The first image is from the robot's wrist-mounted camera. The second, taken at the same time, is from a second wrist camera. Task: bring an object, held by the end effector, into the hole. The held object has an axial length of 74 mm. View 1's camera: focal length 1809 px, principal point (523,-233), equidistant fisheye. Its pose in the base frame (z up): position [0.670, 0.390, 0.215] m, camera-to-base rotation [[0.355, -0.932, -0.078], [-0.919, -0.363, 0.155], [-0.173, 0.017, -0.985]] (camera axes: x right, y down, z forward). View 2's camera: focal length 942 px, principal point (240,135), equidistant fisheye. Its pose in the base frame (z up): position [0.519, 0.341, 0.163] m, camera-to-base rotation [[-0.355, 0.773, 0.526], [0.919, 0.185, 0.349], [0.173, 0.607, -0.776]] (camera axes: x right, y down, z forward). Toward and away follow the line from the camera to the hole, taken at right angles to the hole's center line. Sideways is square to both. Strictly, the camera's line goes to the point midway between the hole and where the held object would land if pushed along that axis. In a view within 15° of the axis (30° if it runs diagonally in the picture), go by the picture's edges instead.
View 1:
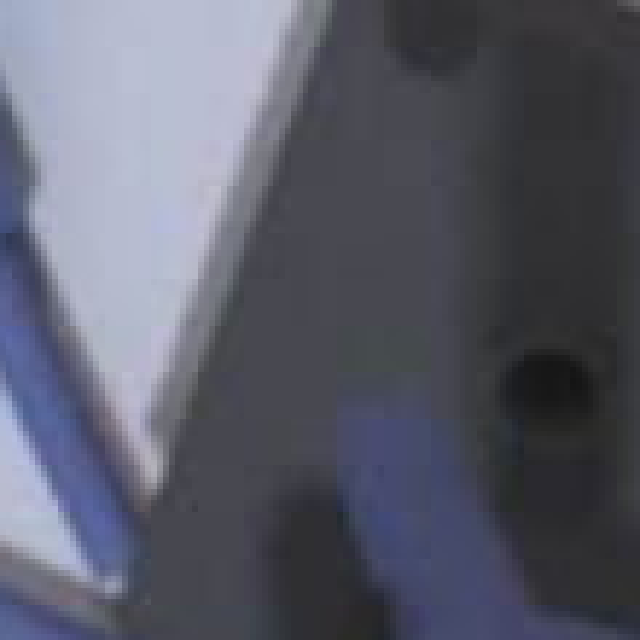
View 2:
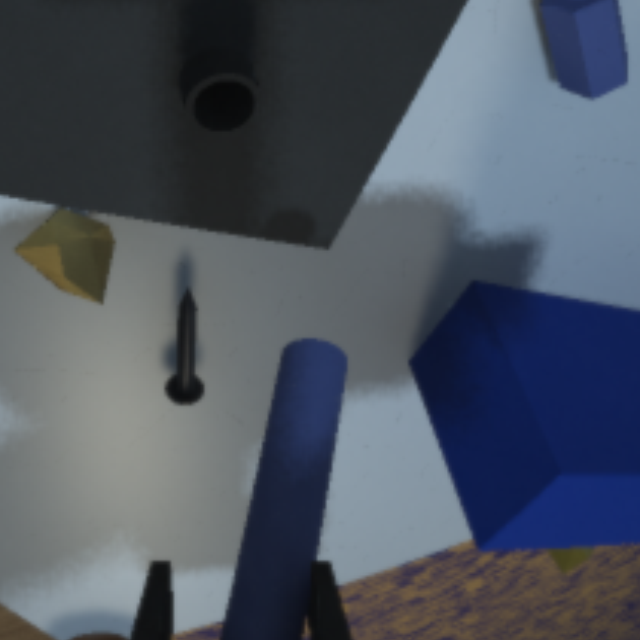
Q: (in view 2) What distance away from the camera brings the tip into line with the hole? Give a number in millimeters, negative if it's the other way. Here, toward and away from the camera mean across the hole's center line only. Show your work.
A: View 2: tip at (314,358), hole at (224,106)
View 1: tip at (394,452), hole at (550,396)
Let g be the gap along the axis, d the offset away from view 2's camera, and s the offset to the right in view 2
s ≈ 2.7 mm
In view 2 it looks 36.6 mm out along the axis: 0.6 g + 0.8 d - 0.01 s = 36.6
In view 1 it looks 9.2 mm out along the axis: 0.39 g - 0.76 d + 0.53 s = 9.2
Solving: g = 44.3 mm, d = 12.5 mm
Answer: -12.5
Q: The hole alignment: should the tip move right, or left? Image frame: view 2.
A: Left
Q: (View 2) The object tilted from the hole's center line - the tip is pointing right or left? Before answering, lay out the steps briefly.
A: Tip at (314,358)
30 mm back along its center line: (278,555)
If it were straight, that would be at (370,548)
The difference has a component of 90.8 px left
At about 8.42 px/mm, that's 90.8 / 8.42 = 10.8 mm
Its back end leans asin(10.8 / 30) = 21° that way, so its tip points right
Answer: Right
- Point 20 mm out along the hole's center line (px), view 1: (515,470)
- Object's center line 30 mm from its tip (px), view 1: (453,605)
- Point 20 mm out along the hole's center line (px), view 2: (245,186)
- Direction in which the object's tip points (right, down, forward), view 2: [0.19, -0.65, 0.74]
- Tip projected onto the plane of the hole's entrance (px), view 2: (255,157)
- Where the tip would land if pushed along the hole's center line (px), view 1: (499,289)
